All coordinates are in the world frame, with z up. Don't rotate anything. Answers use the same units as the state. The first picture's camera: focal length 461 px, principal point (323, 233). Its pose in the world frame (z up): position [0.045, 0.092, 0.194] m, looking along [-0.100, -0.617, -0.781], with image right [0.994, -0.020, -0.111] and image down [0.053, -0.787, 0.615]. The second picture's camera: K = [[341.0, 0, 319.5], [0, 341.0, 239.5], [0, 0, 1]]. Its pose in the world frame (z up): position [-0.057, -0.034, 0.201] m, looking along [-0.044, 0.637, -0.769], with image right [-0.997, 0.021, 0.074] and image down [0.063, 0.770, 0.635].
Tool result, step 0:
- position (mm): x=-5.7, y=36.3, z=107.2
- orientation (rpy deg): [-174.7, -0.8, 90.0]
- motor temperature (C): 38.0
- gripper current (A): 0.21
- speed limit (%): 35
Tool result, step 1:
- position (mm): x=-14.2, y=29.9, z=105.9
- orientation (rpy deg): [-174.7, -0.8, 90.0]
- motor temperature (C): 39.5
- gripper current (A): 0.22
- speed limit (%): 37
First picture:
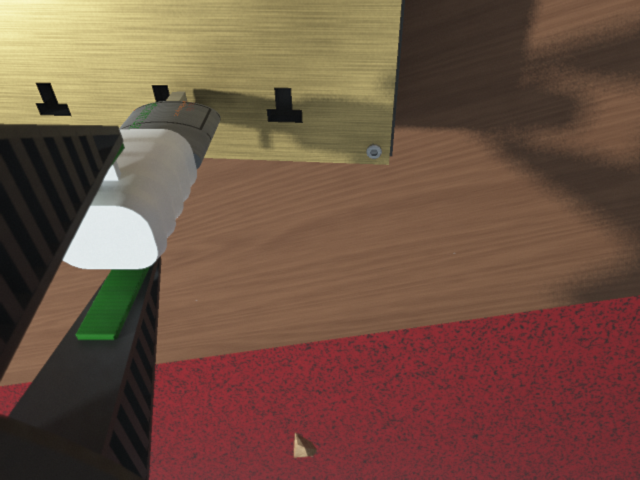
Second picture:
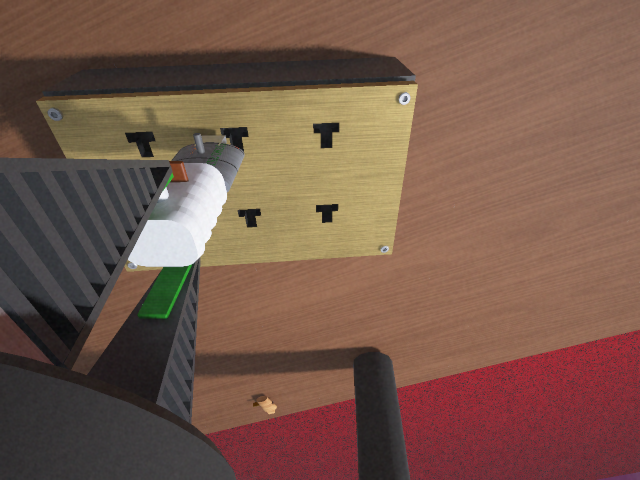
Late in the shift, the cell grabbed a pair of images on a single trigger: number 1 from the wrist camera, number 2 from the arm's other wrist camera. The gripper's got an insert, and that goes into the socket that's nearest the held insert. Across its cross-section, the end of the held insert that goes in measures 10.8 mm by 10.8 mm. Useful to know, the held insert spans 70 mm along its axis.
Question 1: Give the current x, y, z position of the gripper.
x=-14.2, y=29.9, z=105.9
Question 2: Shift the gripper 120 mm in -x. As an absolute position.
x=-134.2, y=29.9, z=105.9
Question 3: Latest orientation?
[-174.7, -0.8, 90.0]
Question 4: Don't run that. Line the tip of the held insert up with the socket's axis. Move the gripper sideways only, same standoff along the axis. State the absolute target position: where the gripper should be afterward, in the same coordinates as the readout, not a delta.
x=-22.7, y=29.4, z=105.9
